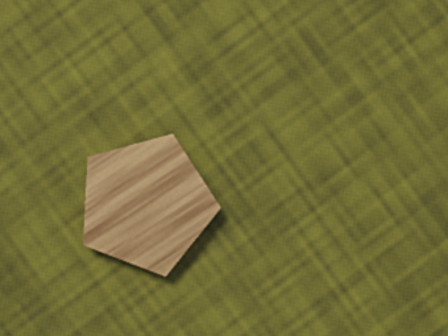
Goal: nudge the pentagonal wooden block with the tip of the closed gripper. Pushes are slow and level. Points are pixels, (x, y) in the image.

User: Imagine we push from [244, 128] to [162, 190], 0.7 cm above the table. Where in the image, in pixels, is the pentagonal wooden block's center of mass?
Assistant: [146, 204]

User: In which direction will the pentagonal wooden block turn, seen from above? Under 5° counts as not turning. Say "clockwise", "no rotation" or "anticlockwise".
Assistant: no rotation
